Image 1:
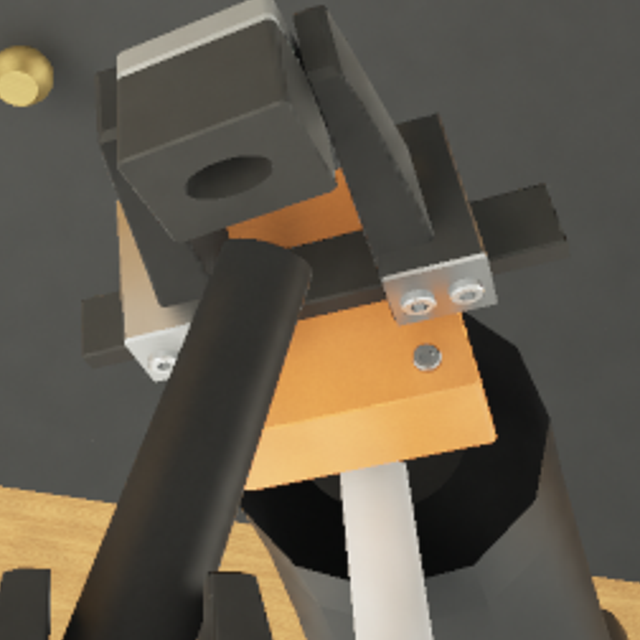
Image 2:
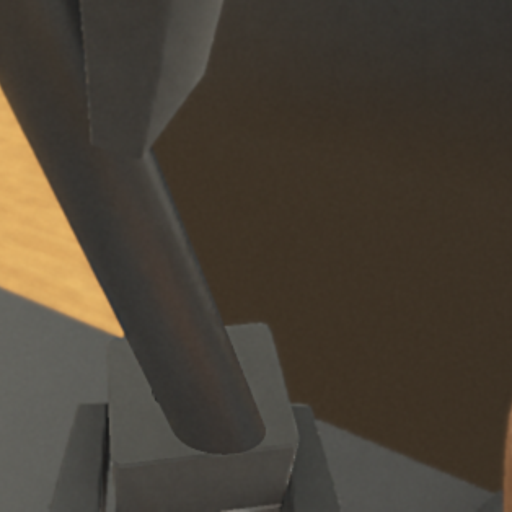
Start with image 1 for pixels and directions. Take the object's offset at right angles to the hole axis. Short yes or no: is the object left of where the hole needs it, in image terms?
No

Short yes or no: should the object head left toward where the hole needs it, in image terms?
Yes

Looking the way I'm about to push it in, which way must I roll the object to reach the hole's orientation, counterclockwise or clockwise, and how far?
Counterclockwise, 30°.

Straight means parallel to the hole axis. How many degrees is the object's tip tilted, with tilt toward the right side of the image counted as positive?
21°

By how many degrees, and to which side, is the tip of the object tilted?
21° to the right

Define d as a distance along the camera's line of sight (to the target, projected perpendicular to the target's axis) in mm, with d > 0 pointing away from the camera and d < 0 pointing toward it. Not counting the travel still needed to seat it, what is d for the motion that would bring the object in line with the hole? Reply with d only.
-9.1

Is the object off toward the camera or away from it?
away

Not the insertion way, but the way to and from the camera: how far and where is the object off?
9.1 mm too far from the camera

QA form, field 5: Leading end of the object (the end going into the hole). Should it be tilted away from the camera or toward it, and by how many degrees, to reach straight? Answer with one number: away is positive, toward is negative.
-5°

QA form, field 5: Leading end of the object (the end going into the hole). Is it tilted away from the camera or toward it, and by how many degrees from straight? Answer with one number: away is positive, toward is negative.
5°

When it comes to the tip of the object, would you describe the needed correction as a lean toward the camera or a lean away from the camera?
Toward
